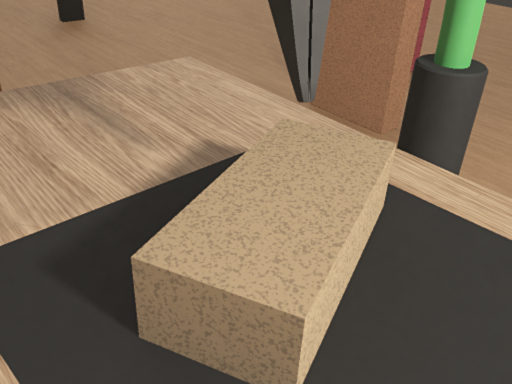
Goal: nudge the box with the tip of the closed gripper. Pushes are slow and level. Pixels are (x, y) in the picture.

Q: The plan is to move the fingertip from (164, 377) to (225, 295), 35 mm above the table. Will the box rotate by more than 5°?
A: No
